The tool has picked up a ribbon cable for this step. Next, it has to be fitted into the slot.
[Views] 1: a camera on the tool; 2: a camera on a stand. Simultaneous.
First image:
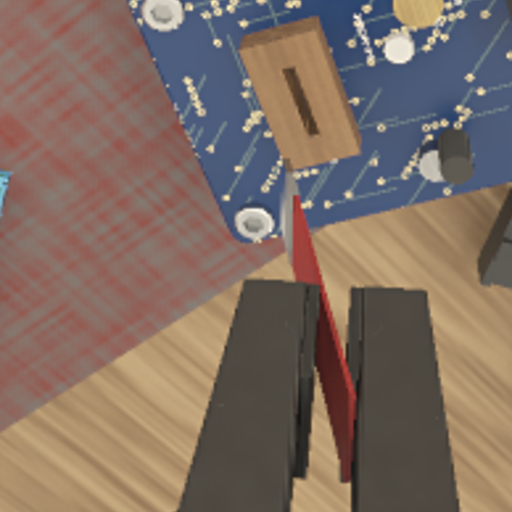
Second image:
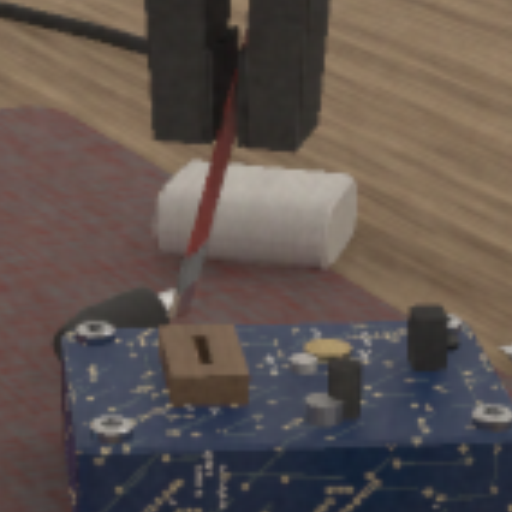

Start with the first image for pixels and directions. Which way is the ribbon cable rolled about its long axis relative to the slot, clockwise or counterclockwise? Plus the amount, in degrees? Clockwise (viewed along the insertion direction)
clockwise, 20.7°
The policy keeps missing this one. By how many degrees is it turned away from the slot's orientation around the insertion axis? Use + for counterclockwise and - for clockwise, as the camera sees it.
-20.7°
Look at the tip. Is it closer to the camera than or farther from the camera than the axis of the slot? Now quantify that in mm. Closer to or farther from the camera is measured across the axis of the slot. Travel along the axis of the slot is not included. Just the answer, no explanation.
farther, 9.5 mm
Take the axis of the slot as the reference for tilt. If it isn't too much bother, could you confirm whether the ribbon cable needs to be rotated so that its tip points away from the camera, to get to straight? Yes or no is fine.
No
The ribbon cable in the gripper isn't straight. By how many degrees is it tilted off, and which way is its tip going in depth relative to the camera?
5.9°, tip away from the camera
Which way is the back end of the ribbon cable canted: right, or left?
It's canted right.
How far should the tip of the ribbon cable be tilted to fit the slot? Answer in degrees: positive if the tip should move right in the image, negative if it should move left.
+12.6°
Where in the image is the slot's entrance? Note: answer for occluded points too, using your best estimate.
[301, 103]
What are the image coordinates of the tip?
[285, 192]
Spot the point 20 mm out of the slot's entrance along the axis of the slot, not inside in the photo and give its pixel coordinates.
[289, 180]
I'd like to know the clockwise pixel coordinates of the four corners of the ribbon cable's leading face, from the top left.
[282, 158], [289, 158], [287, 225], [280, 226]
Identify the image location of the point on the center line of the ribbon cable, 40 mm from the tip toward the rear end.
[335, 385]
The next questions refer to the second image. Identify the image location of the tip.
[180, 308]
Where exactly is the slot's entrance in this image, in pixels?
[203, 349]
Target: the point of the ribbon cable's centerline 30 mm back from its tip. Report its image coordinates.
[229, 125]
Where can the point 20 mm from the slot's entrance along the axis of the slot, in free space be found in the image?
[204, 229]
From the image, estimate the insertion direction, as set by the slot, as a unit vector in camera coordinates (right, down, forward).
[0.00, 0.93, 0.37]
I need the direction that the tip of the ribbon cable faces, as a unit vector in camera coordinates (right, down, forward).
[-0.24, 0.91, 0.35]
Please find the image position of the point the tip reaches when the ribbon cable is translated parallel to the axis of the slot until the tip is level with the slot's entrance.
[179, 369]
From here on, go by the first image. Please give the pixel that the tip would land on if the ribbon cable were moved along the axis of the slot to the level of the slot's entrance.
[290, 154]
